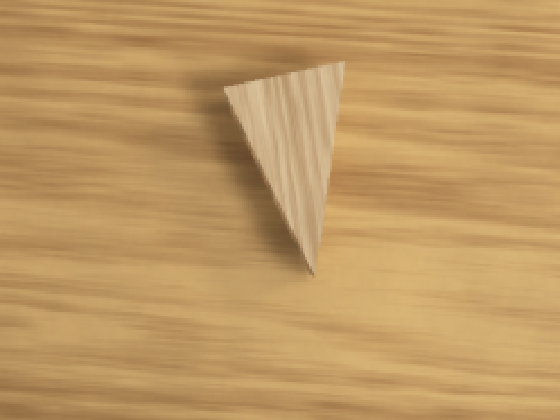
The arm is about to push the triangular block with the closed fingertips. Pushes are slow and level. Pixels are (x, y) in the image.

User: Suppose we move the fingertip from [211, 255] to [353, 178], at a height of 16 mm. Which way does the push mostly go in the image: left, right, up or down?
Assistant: right

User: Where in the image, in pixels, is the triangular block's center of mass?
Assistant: [293, 149]

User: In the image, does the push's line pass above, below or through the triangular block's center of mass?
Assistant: Below it

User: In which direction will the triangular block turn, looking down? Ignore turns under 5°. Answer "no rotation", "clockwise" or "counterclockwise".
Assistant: counterclockwise
